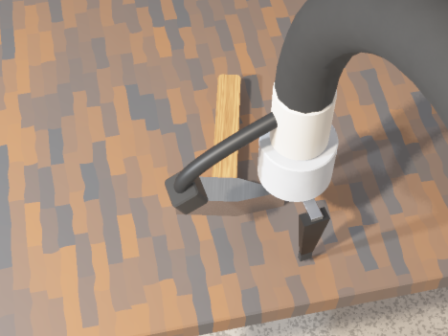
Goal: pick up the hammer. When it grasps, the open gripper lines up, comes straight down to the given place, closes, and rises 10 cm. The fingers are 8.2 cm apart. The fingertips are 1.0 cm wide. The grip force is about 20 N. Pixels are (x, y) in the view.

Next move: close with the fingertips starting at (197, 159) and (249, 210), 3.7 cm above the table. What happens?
The fingers miss it, and close on air.
